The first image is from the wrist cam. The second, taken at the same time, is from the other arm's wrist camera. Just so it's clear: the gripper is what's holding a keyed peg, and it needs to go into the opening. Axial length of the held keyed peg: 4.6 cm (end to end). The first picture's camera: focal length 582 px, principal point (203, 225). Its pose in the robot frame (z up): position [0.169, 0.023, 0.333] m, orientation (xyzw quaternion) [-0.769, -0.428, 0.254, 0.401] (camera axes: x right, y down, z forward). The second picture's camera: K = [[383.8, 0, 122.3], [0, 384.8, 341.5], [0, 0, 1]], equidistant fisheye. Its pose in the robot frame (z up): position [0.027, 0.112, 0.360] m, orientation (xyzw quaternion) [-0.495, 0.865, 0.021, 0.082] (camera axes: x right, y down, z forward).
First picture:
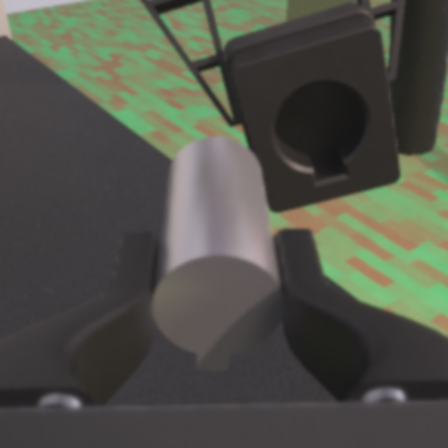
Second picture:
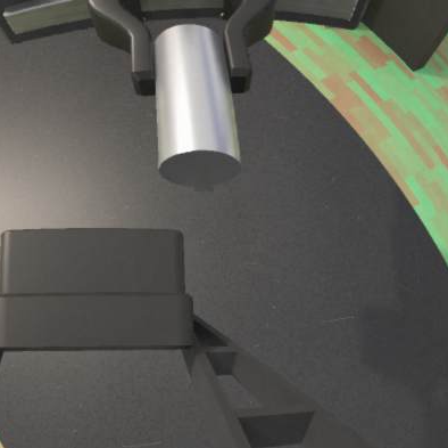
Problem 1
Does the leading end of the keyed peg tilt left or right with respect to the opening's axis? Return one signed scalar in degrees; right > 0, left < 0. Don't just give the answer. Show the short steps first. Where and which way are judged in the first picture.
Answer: Leading end at (215, 180)
30 mm back along its center line: (216, 253)
If it were straight, that would be at (218, 251)
The difference has a component of 2.1 px left
At about 5.25 px/mm, that's 2.1 / 5.25 = 0.4 mm
Its tail end leans asin(0.4 / 30) = 1° that way, so its leading end points right
So: 1
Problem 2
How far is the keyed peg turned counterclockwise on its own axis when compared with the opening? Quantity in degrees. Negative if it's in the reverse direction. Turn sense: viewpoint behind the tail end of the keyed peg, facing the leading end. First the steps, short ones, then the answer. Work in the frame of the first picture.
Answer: Across its leading end, its midline runs from (168, 177) to (261, 182)
Matched to the opening, that would run from (170, 191) to (260, 168)
So it's rolled about 20° clockwise
So: -20
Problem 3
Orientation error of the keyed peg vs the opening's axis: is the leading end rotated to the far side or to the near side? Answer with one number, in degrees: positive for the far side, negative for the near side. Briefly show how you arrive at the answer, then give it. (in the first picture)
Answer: If it were straight, the keyed peg would be seen about 27° from end-on
It's seen about 28° from end-on
Its tail end leans 28 - 27 = 1° to the far side, so its leading end points to the near side
So: -1
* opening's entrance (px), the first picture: (320, 128)
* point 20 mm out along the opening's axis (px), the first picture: (335, 160)
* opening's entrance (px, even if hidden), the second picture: (91, 253)
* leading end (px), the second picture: (200, 170)
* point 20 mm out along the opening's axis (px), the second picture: (92, 181)
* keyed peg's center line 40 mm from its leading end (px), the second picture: (190, 60)
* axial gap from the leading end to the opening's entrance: 22.7 mm
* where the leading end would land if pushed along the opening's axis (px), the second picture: (205, 251)
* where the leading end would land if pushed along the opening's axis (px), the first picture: (213, 141)
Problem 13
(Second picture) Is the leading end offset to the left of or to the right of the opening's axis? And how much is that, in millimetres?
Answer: right, 28.5 mm
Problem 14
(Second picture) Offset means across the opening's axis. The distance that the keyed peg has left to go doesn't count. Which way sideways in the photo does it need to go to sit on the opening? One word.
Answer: left
